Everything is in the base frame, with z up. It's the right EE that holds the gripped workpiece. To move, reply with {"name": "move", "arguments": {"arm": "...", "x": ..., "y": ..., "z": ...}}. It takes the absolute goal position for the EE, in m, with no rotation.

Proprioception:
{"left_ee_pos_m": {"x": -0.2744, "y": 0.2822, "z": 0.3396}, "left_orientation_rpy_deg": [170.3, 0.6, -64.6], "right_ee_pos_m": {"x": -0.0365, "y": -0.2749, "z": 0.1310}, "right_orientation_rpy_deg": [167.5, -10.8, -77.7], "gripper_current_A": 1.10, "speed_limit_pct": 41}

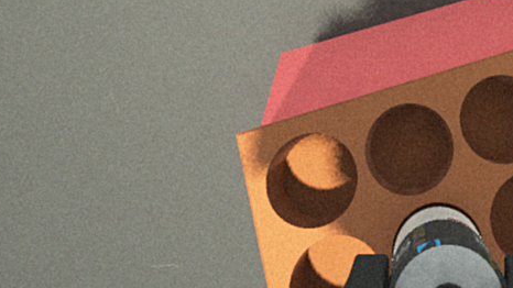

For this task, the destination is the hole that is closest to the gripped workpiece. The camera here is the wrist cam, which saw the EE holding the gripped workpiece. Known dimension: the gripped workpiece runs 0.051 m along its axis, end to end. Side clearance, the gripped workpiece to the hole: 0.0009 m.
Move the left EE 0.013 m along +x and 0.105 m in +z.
{"name": "move", "arguments": {"arm": "left", "x": -0.2614, "y": 0.2822, "z": 0.4446}}
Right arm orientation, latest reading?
[167.5, -10.8, -77.7]
